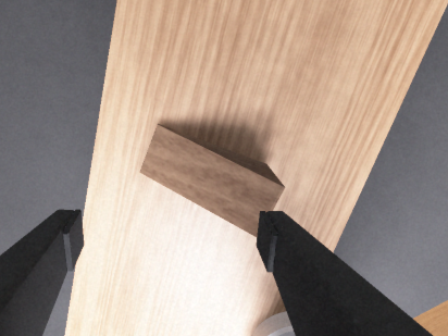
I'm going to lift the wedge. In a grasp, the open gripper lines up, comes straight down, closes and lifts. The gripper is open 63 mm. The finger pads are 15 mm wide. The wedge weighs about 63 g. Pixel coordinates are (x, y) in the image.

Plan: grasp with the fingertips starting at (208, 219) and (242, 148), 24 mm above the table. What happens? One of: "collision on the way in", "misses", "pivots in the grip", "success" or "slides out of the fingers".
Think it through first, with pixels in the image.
Way in: clear.
The fingers overlap it by 12 mm from their tips.
Width at the pads: 42 mm
Once gripped, the pads press on it head-on.
Weight: about 63 g
Center of mass: (221, 180), 2 mm horizontally from the middle of where it's gripped
The pads can hold that.
Answer: success
